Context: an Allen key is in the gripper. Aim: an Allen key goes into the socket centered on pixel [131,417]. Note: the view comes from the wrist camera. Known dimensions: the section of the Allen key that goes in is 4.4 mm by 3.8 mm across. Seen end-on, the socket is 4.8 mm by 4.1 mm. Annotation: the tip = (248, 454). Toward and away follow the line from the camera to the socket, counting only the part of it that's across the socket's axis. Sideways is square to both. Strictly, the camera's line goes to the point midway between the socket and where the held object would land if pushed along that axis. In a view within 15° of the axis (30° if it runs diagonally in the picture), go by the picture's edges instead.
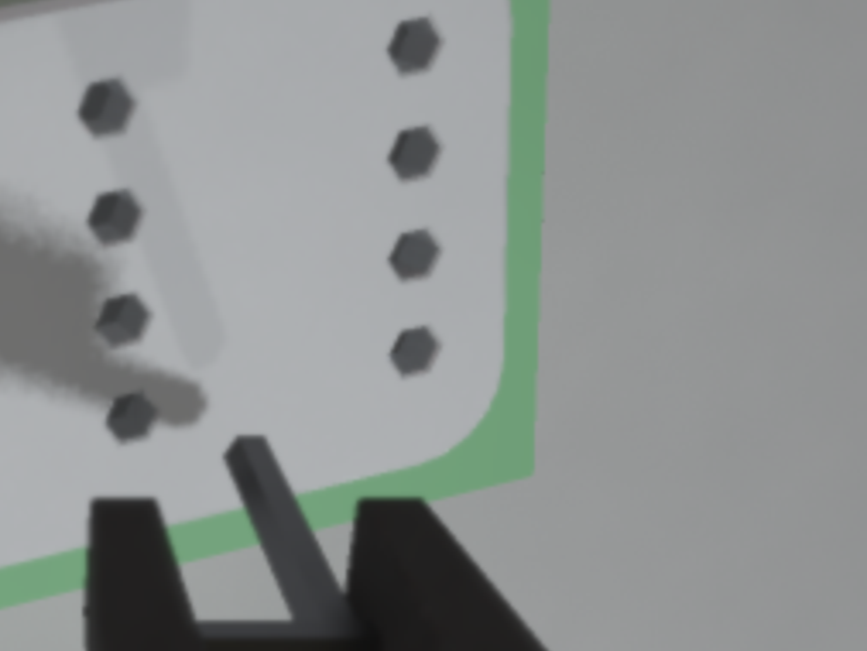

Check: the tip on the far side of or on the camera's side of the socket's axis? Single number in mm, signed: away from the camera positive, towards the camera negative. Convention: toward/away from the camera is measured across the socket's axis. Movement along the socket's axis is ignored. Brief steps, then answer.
Tip at (248, 454), socket at (131, 417)
Gap along the axis ≈ 7.2 mm
Pushed straight in, it lands at (212, 424)
Its miss has a component of 64.6 px away from the camera
Scale that way ≈ 9.99 px/mm
Offset = 64.6 / 9.99 = 6.5 mm
So: 6.5

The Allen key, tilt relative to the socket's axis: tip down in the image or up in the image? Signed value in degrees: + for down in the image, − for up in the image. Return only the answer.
-11

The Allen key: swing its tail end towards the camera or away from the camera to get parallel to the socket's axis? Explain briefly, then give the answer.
Tip at (248, 454)
30 mm back along its center line: (332, 637)
If it were straight, that would be at (440, 616)
The difference has a component of 54.3 px towards the camera
At about 11.65 px/mm, that's 54.3 / 11.65 = 4.7 mm
Its tail end leans asin(4.7 / 30) = 9° that way, so its tip points away from the camera
So: away

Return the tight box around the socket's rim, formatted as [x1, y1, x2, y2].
[107, 392, 156, 441]
